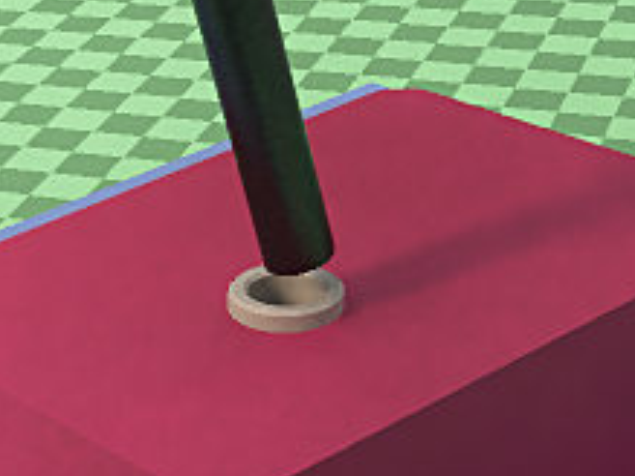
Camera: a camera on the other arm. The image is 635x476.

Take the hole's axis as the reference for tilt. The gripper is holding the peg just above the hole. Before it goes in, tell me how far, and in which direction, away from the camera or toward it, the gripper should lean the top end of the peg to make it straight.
4 degrees, away from the camera
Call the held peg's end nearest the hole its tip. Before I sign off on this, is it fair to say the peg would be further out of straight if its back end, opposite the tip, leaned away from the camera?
No
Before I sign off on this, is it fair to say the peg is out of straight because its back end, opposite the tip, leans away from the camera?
No
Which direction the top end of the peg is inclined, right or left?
It is inclined to the left.
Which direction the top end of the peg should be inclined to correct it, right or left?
It should be inclined to the right.
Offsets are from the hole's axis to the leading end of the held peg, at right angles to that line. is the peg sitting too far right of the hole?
yes
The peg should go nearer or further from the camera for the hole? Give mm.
Further, 1 mm.
